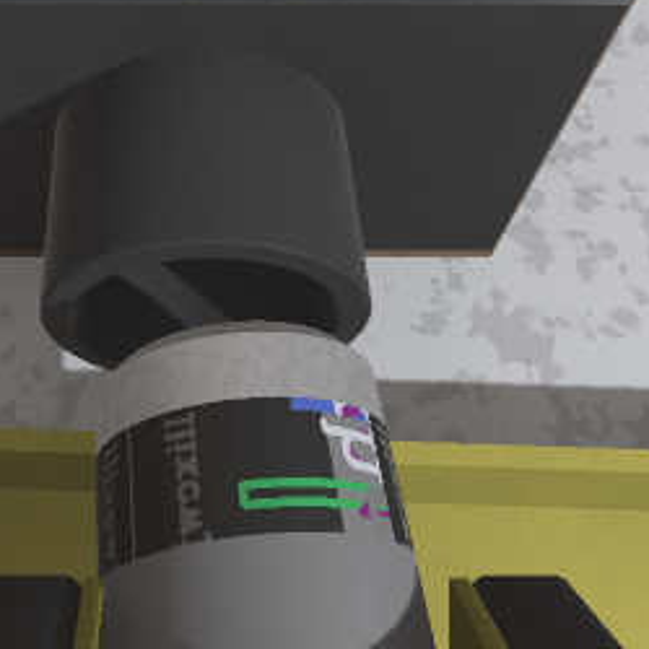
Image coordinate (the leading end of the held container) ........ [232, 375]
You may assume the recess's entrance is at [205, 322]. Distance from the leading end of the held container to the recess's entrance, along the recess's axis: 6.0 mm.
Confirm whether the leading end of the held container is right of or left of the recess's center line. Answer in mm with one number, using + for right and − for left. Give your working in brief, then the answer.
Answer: Leading end at [232, 375], recess at [205, 322]
Gap along the axis ≈ 6.0 mm
Pushed straight in, it lands at [229, 318]
Its miss has a component of 24.5 px right
Scale that way ≈ 9.35 px/mm
Offset = 24.5 / 9.35 = 2.6 mm
=> 2.6

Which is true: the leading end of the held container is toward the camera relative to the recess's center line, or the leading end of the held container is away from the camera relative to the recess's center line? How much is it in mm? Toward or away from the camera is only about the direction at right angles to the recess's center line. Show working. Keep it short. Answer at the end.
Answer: Leading end at [232, 375], recess at [205, 322]
Gap along the axis ≈ 6.0 mm
Pushed straight in, it lands at [229, 318]
Its miss has a component of 3.3 px toward the camera
Scale that way ≈ 3.93 px/mm
Offset = 3.3 / 3.93 = 0.8 mm
=> Toward, 0.8 mm

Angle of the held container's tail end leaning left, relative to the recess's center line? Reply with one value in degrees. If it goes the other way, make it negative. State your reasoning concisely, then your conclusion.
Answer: Leading end at [232, 375]
20 mm back along its center line: [259, 598]
If it were straight, that would be at [243, 601]
The difference has a component of 15.3 px right
At about 11.39 px/mm, that's 15.3 / 11.39 = 1.3 mm
Its tail end leans asin(1.3 / 20) = 4° that way, so its leading end points left
=> -4

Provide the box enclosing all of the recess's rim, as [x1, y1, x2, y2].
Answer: [69, 258, 342, 373]

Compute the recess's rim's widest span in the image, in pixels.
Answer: 273 px

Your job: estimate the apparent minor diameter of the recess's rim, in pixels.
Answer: 115 px

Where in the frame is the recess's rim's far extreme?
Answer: [208, 373]
